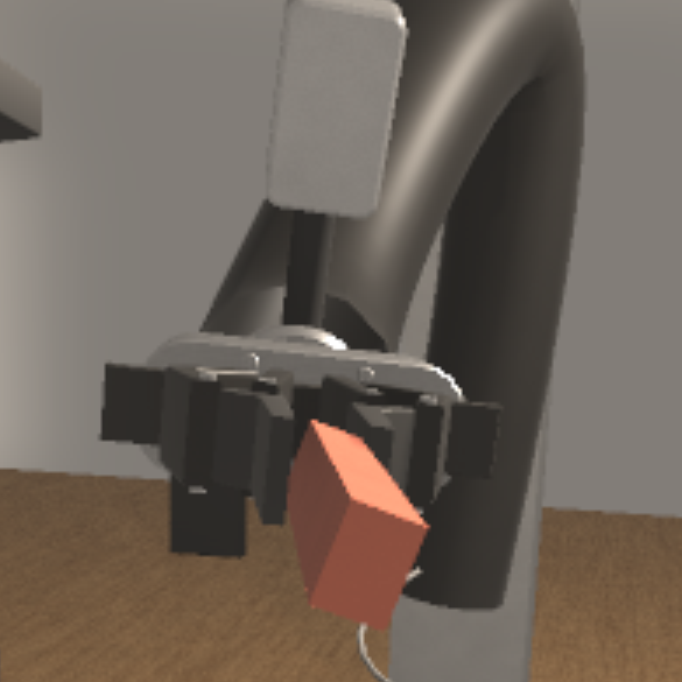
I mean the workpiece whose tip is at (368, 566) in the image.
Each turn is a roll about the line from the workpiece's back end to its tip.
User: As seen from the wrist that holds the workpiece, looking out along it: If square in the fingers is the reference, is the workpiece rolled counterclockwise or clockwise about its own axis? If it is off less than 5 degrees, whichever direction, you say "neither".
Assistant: counterclockwise
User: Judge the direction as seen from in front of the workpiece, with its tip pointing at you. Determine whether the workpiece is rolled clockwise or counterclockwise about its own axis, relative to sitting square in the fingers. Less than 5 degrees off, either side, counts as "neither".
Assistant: clockwise
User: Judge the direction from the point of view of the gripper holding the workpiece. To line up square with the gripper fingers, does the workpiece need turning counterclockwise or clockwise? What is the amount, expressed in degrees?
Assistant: 15 degrees clockwise
